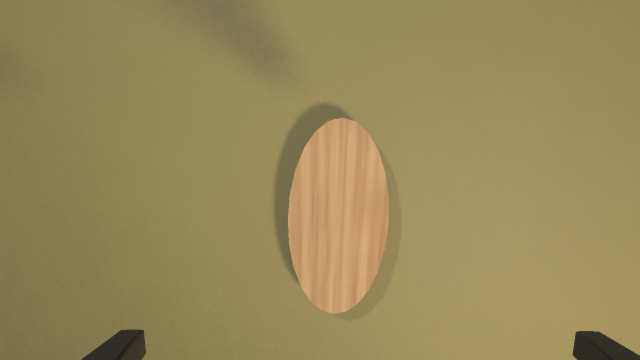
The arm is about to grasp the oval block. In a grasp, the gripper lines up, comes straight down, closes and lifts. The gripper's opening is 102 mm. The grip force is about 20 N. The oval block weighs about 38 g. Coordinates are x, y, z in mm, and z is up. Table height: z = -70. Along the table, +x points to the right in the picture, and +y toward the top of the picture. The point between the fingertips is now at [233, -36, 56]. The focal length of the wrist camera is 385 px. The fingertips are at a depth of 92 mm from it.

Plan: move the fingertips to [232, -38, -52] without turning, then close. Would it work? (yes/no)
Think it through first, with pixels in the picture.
Open fingertips: [238, 217] and [436, 217]
Their height above the table: 18 mm
Way in: clear.
Between the pads: nothing. They close 4 mm short of it.
Answer: no

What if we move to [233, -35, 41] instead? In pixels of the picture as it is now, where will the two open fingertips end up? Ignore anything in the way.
[169, 303] and [538, 304]

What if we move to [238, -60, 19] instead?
[213, 336] and [509, 337]

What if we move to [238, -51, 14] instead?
[217, 305] and [505, 306]
